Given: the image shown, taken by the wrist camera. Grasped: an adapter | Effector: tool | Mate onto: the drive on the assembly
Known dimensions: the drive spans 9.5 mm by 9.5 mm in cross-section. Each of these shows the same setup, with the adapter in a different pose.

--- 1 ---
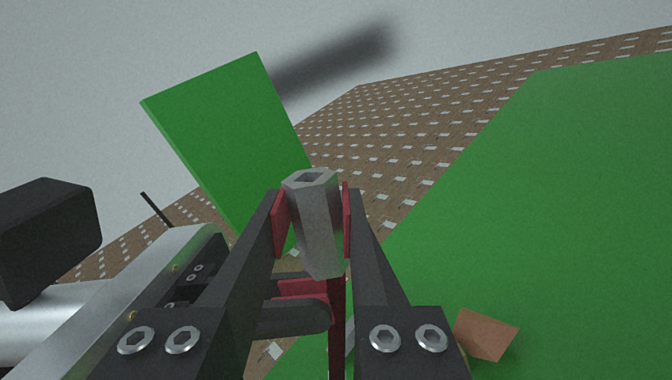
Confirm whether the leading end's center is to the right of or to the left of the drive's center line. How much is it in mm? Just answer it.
3.9 mm left
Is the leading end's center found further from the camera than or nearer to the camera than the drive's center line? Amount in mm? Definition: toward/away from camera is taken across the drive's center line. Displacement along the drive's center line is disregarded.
0.9 mm further
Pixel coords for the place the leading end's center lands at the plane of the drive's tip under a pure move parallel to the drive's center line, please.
(328,275)
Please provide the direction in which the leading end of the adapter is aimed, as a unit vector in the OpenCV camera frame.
[0.16, 0.90, 0.41]
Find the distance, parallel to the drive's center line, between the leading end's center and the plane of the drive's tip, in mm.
6.9 mm

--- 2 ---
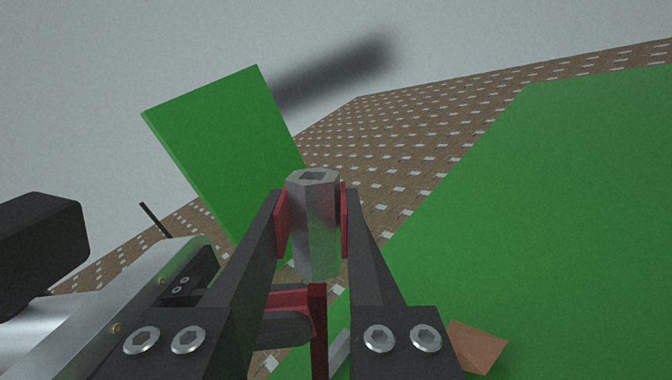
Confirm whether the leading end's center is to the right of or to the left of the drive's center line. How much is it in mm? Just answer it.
1.5 mm right
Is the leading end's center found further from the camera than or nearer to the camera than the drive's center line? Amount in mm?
0.4 mm nearer
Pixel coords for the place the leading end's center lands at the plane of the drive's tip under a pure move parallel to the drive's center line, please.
(320,289)
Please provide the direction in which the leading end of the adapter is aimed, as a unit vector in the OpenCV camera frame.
[0.03, 0.92, 0.38]
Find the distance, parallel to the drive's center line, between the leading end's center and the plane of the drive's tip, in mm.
14.2 mm

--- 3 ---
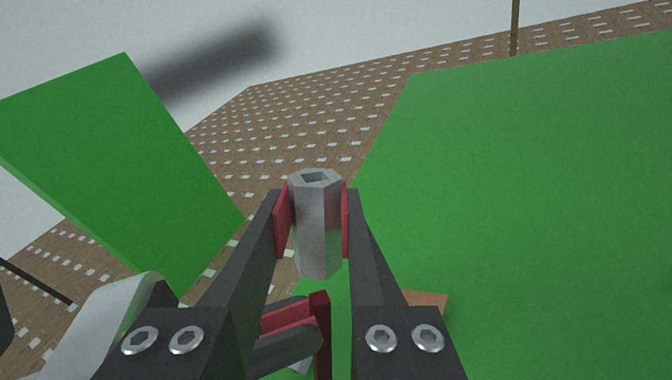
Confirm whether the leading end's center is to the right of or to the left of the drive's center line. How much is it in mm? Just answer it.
0.0 mm
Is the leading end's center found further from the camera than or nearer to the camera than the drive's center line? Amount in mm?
0.1 mm further
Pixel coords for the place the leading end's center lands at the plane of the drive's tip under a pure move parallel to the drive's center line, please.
(319,297)
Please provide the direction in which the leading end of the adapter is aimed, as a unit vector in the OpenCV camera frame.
[0.01, 0.90, 0.43]
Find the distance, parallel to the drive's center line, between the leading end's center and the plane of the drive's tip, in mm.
21.4 mm

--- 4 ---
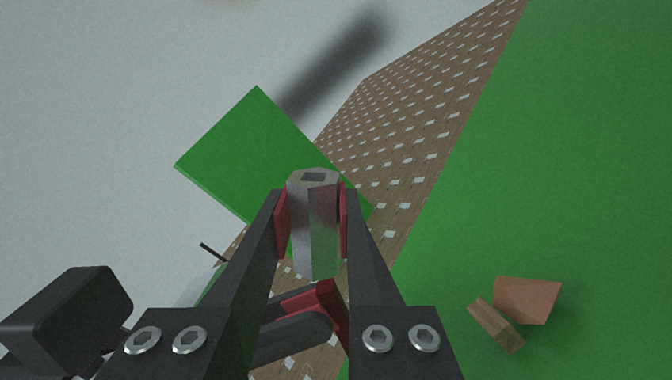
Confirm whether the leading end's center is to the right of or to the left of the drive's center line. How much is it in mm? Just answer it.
1.4 mm right
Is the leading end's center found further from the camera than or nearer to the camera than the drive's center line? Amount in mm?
2.7 mm nearer
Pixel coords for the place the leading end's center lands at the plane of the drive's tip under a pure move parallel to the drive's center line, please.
(328,287)
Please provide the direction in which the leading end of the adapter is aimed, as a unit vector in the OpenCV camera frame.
[0.01, 0.91, 0.42]
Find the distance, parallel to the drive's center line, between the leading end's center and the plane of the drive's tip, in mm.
15.2 mm

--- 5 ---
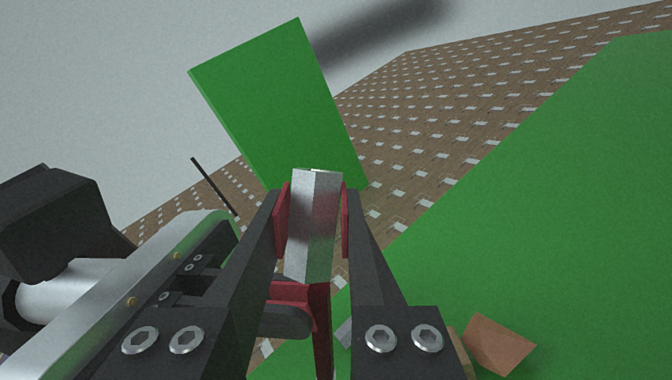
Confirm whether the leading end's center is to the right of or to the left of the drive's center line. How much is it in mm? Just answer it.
4.0 mm left
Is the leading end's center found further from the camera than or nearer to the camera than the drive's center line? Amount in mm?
0.7 mm nearer
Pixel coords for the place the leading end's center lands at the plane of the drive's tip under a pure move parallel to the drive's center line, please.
(310,289)
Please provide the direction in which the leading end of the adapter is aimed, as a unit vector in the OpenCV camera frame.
[-0.11, 0.99, 0.12]
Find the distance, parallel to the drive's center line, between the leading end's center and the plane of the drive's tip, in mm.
10.8 mm

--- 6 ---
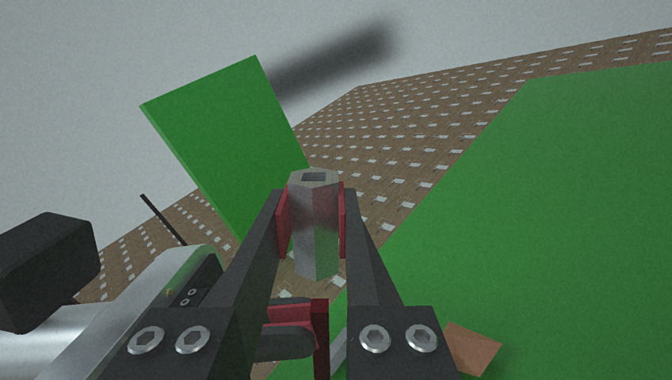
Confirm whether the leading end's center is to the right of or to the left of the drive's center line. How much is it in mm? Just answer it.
0.0 mm
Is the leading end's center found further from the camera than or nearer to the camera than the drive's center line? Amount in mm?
0.0 mm
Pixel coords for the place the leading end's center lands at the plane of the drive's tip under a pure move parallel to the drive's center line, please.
(319,305)
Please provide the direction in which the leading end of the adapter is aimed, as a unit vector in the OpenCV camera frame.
[0.01, 0.91, 0.42]
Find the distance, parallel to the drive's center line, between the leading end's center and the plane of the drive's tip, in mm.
26.6 mm

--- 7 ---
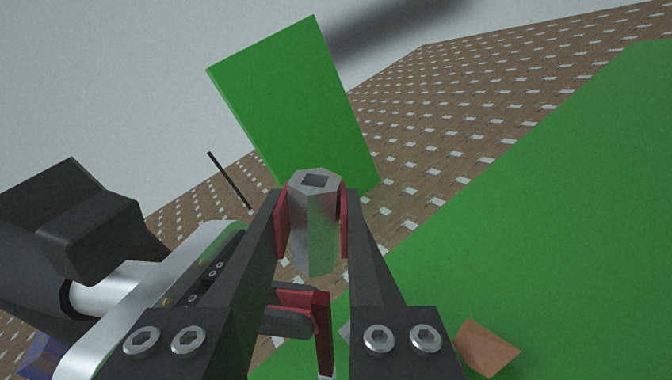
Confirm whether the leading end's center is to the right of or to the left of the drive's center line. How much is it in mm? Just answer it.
0.7 mm left
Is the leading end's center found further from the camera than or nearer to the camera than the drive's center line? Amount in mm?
2.1 mm nearer
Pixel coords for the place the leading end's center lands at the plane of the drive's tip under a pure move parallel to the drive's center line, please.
(319,300)
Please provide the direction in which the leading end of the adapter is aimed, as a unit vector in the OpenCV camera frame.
[-0.04, 0.84, 0.53]
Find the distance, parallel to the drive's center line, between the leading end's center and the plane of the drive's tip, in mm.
31.5 mm

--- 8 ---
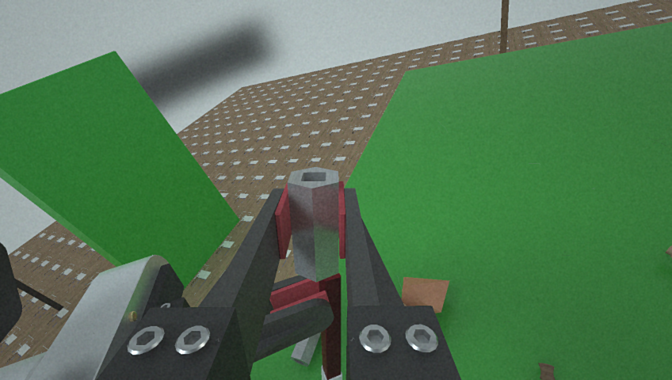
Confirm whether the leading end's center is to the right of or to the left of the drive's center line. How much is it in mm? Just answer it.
5.8 mm left
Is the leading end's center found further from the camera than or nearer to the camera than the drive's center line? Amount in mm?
5.6 mm nearer
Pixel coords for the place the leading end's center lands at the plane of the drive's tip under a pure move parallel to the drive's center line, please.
(318,281)
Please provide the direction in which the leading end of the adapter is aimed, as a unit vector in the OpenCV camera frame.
[0.01, 0.91, 0.42]
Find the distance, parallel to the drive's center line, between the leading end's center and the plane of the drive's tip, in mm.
10.3 mm
